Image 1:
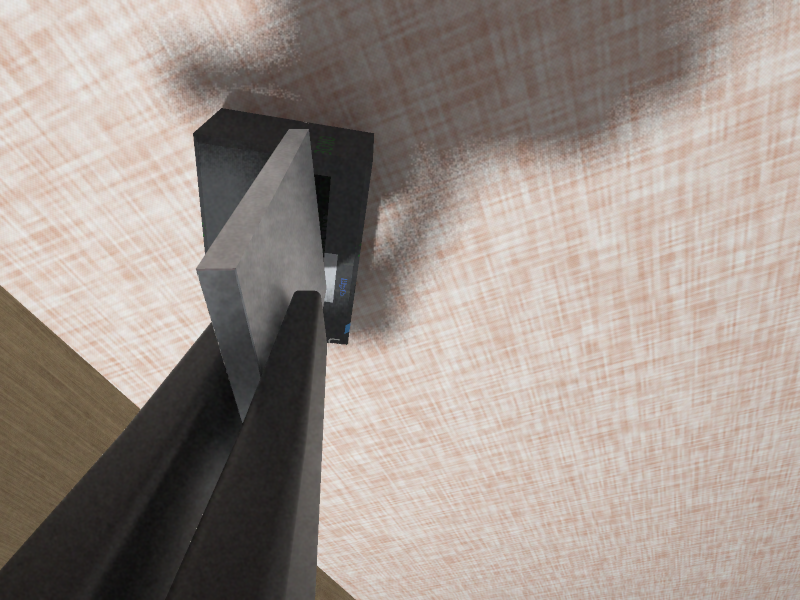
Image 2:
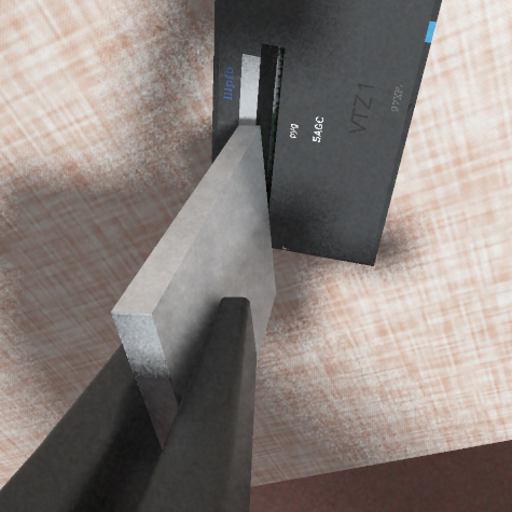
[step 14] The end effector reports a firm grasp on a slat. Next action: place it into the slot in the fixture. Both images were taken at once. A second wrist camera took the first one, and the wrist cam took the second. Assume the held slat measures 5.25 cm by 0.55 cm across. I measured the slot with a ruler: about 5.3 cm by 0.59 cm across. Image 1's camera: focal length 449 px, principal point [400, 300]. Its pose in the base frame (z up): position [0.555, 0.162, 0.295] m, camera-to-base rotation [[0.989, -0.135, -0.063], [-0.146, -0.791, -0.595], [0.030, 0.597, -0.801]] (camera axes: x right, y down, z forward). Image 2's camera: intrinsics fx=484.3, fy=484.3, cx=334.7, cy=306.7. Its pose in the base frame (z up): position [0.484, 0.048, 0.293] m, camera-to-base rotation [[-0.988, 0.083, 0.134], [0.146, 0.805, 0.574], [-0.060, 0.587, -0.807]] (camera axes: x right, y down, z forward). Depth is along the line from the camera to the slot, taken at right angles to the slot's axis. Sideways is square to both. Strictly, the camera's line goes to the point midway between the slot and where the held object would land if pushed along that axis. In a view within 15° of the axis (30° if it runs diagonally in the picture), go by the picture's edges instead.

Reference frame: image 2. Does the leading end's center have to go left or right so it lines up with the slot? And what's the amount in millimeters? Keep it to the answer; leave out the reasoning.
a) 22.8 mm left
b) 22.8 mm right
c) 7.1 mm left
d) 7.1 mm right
c
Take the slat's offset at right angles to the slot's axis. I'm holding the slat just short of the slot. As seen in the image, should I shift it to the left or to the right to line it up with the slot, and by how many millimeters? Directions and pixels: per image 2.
To the left, 7.1 mm
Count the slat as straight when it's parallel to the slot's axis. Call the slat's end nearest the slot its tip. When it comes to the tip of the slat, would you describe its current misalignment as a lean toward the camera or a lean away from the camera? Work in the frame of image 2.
Toward
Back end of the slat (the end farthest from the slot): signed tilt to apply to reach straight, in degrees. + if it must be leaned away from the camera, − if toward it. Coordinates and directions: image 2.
-2°
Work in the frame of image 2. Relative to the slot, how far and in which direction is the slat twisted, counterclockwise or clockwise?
It's twisted 10° counterclockwise.
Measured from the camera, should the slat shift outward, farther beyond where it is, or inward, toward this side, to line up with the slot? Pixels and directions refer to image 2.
Inward
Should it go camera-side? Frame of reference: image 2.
Yes.
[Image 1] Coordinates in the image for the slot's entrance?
[316, 247]
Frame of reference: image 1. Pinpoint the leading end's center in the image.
[309, 216]
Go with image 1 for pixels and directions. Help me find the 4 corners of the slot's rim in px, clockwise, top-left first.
[311, 173], [330, 176], [320, 307], [304, 306]
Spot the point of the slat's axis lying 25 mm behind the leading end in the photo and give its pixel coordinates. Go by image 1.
[297, 255]
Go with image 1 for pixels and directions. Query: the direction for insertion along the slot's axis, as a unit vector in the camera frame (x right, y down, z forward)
[-0.03, -0.60, 0.80]
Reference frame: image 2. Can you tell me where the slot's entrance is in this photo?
[264, 148]
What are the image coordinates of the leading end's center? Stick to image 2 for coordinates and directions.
[259, 218]
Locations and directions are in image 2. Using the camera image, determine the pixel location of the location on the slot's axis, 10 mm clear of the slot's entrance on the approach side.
[257, 161]
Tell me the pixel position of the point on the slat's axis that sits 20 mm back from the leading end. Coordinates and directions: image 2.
[245, 255]
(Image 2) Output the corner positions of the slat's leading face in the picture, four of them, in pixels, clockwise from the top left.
[238, 125], [260, 125], [276, 292], [259, 291]
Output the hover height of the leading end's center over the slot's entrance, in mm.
10.0
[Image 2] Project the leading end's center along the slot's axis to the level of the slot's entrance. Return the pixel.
[265, 203]
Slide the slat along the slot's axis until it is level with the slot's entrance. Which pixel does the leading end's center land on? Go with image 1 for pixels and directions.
[313, 203]
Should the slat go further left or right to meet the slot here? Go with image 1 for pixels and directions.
right
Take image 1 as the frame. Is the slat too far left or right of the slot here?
left
